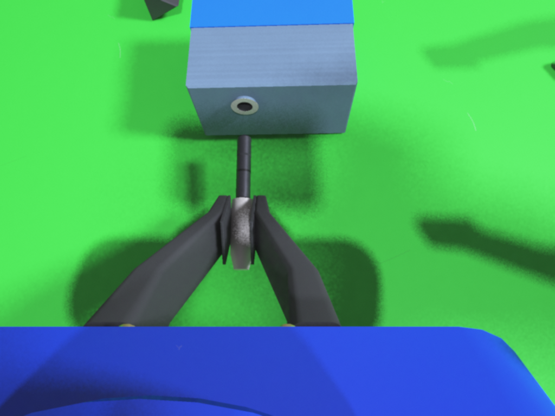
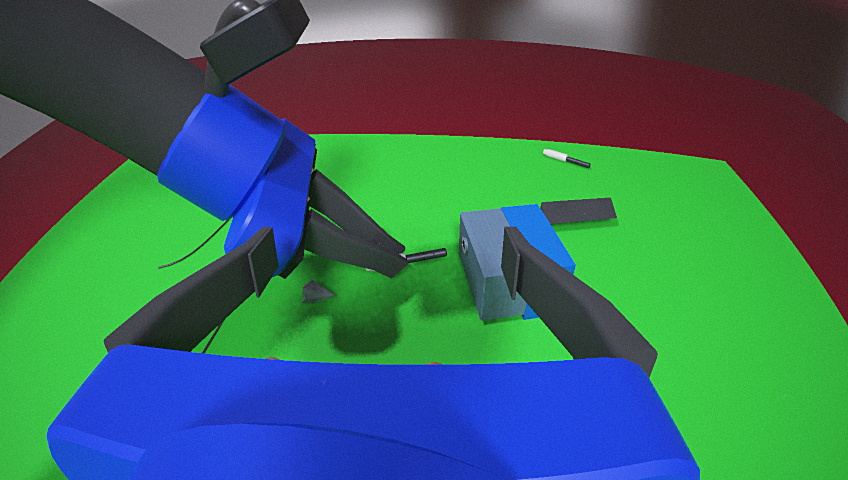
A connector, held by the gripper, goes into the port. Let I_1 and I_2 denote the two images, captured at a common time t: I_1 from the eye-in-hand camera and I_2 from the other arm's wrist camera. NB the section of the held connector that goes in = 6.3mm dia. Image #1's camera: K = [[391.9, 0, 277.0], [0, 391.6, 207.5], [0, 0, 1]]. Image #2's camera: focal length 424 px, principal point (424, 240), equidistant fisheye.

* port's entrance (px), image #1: (244, 106)
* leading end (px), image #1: (244, 136)
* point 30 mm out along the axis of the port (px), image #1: (242, 166)
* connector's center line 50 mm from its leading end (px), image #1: (241, 246)
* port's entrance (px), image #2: (463, 244)
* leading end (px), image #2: (446, 251)
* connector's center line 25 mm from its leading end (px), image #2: (412, 258)
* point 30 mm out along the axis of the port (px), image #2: (422, 249)
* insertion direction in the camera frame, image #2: [0.99, -0.11, 0.10]
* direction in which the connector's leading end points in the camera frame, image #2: [0.98, -0.18, 0.04]
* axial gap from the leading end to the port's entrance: 12.5 mm
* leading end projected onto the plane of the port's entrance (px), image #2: (463, 249)
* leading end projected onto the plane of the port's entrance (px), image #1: (245, 113)
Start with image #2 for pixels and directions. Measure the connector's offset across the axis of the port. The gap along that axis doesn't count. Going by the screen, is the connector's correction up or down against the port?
The correction is up on the screen.
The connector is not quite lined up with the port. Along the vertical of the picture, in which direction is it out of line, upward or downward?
Downward
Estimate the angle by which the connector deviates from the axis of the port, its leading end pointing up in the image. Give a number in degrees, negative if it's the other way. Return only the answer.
+4
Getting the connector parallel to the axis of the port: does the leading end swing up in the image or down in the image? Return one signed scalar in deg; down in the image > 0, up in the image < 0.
+4
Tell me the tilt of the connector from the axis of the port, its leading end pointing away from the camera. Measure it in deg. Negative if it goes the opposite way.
-4
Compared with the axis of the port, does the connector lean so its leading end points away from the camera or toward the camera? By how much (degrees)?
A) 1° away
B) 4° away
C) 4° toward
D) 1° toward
C
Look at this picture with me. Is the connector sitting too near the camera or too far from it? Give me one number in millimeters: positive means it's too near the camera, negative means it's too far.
-3.5 mm
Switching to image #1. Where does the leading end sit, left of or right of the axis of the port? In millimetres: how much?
right, 0.3 mm
